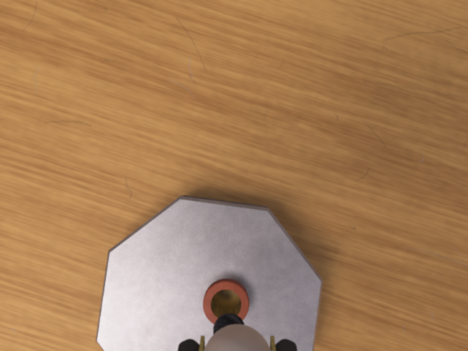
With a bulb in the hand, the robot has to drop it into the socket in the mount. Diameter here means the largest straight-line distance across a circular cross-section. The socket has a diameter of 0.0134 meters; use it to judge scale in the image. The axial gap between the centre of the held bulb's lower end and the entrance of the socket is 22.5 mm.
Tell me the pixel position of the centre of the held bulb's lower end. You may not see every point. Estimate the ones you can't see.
(228, 329)
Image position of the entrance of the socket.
(225, 304)
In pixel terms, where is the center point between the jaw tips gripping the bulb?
(237, 350)
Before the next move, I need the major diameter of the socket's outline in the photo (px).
31 px
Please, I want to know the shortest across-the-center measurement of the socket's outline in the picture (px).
30 px
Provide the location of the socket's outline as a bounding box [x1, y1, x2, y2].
[210, 289, 241, 320]
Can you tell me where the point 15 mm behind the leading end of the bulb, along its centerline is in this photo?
(233, 348)
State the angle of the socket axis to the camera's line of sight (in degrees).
21°
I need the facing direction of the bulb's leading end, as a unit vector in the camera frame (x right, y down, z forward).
[-0.13, 0.08, 0.99]
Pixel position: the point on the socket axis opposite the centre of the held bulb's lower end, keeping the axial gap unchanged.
(223, 328)
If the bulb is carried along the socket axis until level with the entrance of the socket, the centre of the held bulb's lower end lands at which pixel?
(230, 305)
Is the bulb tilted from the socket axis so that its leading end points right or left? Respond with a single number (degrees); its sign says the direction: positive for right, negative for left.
-7
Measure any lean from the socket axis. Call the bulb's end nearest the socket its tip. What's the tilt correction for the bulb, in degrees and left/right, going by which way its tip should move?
7° right
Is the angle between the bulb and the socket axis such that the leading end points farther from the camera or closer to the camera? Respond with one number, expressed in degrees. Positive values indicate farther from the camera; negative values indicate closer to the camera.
+4
